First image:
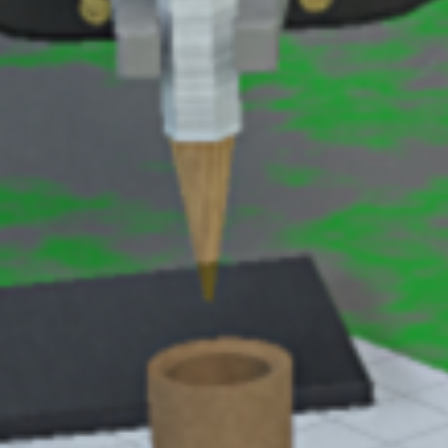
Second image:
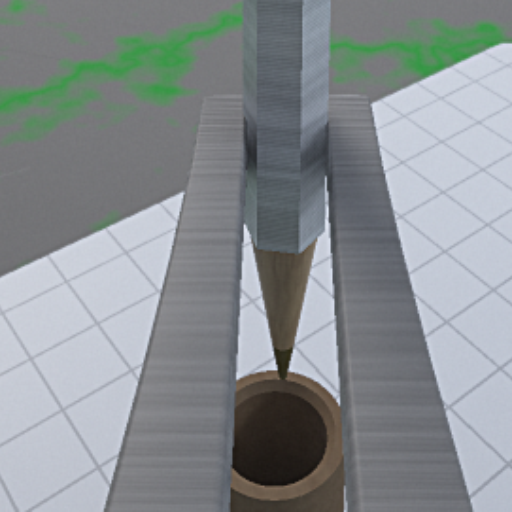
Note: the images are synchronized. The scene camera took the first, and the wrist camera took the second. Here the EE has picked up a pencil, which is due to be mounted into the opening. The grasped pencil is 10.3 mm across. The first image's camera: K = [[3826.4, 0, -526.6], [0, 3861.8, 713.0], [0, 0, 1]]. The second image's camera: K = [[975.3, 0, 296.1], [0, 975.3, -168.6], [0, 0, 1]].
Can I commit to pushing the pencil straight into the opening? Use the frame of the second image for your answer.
Yes. It's lined up and straight, so push it straight in.
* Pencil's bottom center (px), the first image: [208, 300]
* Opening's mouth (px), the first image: [218, 364]
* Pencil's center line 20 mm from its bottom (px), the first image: [203, 161]
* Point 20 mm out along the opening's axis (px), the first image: [213, 226]
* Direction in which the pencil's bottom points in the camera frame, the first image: [0.12, 0.89, 0.43]
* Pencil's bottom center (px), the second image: [282, 376]
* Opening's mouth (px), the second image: [274, 430]
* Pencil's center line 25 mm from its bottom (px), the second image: [284, 221]
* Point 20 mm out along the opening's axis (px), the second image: [275, 314]
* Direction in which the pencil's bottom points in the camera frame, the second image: [-0.01, 0.95, 0.31]
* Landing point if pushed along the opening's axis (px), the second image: [282, 430]
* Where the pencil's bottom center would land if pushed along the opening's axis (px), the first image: [211, 364]
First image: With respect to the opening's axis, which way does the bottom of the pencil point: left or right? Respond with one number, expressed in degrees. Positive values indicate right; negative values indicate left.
0
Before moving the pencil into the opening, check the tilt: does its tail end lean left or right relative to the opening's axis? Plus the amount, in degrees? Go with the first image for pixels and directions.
0°
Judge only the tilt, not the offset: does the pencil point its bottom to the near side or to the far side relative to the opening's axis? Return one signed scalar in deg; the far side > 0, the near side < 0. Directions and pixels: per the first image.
0
